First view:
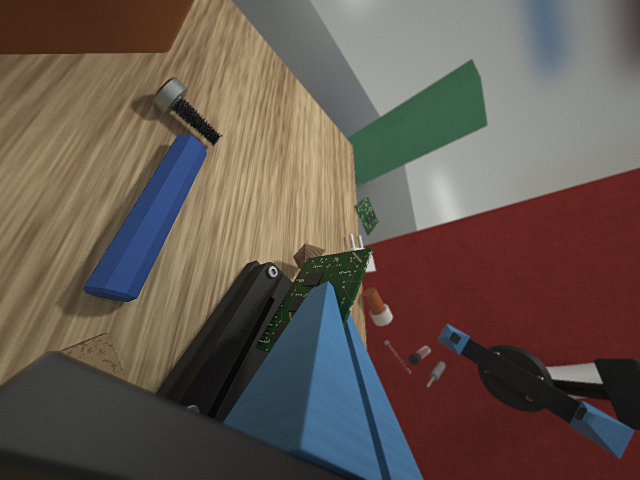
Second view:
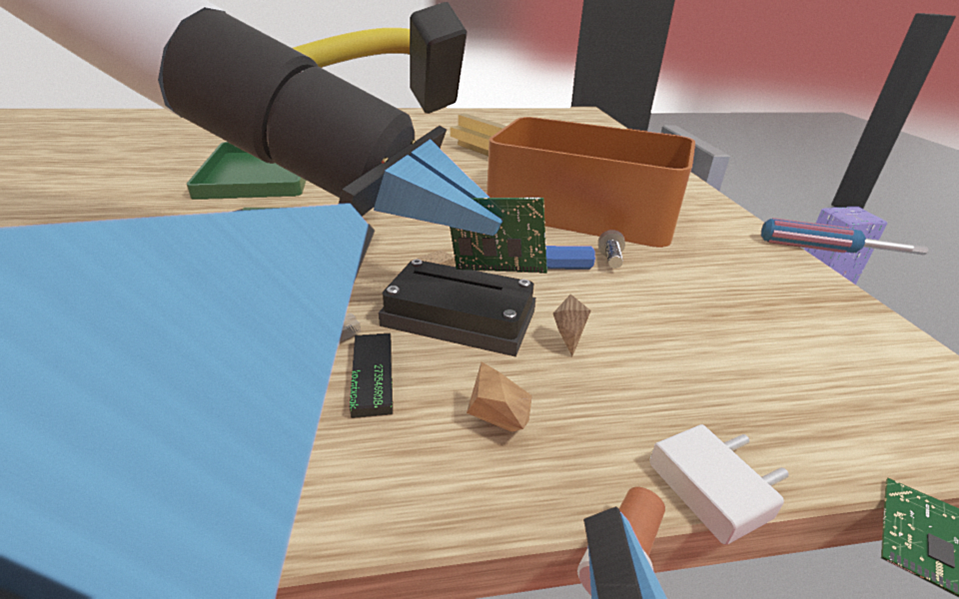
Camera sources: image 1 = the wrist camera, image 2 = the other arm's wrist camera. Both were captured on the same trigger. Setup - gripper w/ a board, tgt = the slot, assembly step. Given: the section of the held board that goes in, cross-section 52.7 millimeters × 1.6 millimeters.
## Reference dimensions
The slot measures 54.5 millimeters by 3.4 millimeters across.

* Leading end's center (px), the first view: [285, 297]
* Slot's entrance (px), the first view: [247, 347]
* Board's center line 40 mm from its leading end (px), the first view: [348, 298]
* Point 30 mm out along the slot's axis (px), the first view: [293, 348]
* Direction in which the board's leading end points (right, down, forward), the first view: [-0.71, 0.15, 0.69]
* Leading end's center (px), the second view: [500, 271]
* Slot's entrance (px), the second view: [456, 279]
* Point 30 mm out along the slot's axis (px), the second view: [457, 233]
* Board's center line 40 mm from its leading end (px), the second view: [493, 202]
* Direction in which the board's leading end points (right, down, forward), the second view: [0.11, 0.86, 0.50]
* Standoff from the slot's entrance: 11 mm
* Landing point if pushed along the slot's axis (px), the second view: [499, 287]
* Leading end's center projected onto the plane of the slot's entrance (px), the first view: [271, 300]
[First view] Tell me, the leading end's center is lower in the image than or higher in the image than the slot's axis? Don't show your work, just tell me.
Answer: Higher
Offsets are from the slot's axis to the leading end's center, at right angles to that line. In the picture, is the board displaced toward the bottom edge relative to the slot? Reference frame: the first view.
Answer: No
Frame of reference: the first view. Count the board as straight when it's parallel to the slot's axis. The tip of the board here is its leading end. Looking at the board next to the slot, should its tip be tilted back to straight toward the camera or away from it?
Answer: Its tip should be tilted back toward the camera.
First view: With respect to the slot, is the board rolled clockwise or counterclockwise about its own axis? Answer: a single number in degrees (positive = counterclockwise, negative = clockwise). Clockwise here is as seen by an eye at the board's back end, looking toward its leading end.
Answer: 0
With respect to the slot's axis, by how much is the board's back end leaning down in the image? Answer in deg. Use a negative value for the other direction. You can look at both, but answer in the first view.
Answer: 7
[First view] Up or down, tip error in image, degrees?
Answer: Up 7°
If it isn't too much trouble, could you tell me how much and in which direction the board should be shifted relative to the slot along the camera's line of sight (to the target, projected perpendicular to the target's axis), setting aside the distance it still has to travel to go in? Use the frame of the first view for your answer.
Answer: 14 mm toward the camera
